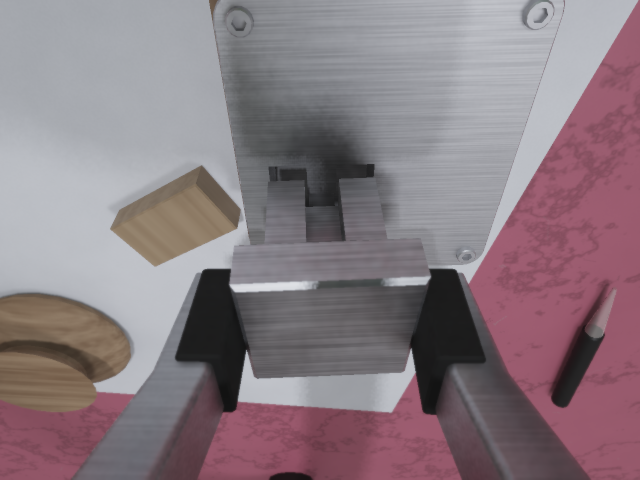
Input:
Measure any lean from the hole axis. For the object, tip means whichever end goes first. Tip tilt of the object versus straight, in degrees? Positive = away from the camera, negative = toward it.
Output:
-4°
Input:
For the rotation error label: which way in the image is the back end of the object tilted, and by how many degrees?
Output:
Right, 2°
